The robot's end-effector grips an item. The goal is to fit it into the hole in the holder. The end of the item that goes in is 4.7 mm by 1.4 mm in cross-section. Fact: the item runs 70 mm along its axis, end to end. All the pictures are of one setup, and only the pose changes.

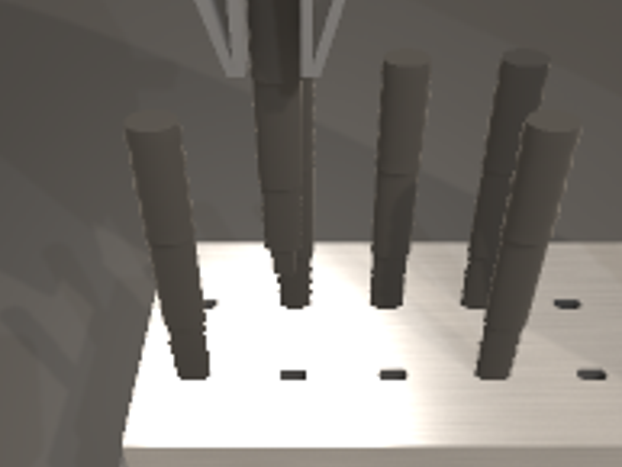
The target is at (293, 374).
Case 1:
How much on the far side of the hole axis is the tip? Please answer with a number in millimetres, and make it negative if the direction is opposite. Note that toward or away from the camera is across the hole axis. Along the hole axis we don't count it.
+11.7
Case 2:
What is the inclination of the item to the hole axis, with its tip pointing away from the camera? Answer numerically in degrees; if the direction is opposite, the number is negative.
0
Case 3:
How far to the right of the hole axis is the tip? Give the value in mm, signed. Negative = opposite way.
-1.0
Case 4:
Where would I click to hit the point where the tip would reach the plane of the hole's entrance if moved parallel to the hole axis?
(286, 324)
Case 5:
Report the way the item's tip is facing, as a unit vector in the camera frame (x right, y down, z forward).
[0.00, 0.82, 0.58]

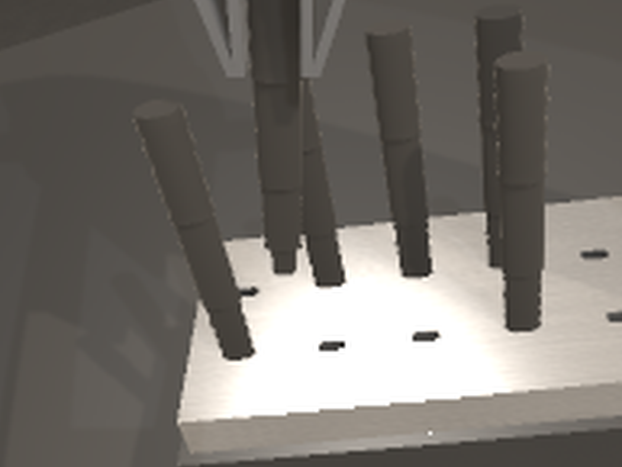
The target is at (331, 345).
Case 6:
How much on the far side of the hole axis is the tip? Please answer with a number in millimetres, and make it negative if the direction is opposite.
+4.0
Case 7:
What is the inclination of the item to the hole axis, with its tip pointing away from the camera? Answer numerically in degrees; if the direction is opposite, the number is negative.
+5
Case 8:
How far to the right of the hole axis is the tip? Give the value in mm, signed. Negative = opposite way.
-5.7
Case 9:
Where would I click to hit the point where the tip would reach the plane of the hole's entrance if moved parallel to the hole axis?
(301, 337)
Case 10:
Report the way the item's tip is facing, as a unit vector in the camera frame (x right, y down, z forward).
[0.00, 0.82, 0.58]

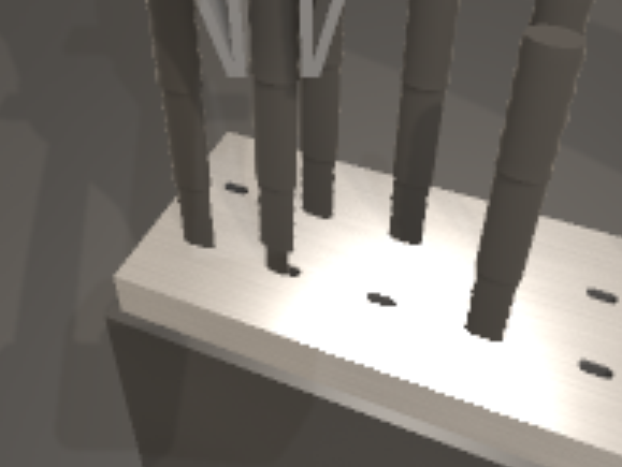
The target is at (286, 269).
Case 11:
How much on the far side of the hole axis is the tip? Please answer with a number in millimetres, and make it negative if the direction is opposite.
-0.4
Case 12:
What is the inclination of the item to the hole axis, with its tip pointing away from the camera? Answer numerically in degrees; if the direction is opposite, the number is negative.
0
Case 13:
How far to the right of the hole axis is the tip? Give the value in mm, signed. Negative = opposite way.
-1.9
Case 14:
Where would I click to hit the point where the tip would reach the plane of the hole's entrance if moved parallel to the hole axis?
(276, 271)
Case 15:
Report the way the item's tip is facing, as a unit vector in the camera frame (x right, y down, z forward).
[-0.02, 0.81, 0.58]

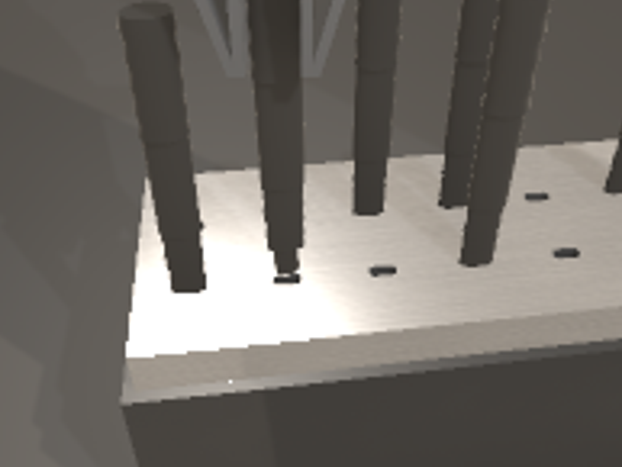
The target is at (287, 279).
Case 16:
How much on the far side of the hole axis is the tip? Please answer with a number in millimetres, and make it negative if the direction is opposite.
-1.3
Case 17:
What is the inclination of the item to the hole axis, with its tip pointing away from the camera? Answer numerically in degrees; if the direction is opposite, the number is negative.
0
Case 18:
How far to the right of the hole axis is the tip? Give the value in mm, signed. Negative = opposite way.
0.0
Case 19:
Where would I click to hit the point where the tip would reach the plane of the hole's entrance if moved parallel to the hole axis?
(287, 285)
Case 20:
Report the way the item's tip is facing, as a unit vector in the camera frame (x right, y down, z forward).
[0.01, 0.81, 0.58]

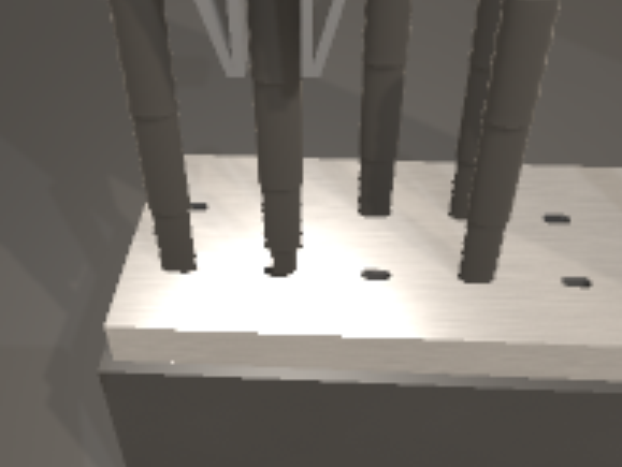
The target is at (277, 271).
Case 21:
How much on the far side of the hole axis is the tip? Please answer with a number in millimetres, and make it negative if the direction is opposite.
-0.9
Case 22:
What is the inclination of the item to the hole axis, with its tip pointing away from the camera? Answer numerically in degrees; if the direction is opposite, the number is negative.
0
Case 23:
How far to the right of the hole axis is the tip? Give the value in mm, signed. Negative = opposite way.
+1.4
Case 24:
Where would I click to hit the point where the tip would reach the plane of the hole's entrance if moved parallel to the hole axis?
(284, 274)
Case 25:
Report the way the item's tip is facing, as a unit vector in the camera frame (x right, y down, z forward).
[0.00, 0.82, 0.58]
